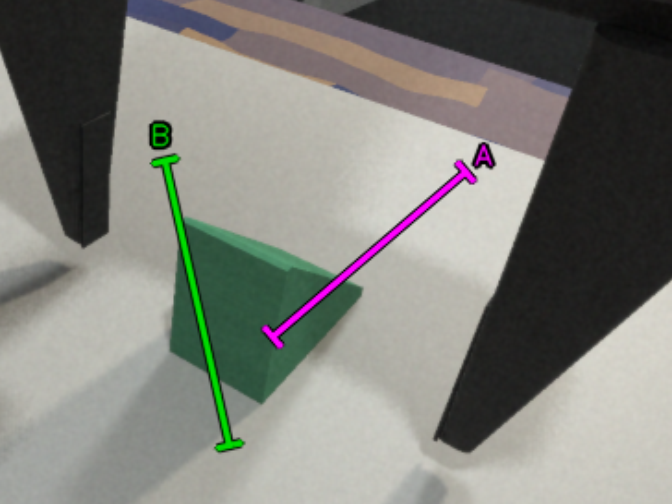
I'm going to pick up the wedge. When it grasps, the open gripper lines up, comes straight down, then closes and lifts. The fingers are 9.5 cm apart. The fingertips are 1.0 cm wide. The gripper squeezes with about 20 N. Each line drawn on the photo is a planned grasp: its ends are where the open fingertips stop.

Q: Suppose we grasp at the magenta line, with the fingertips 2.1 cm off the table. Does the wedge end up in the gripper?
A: No
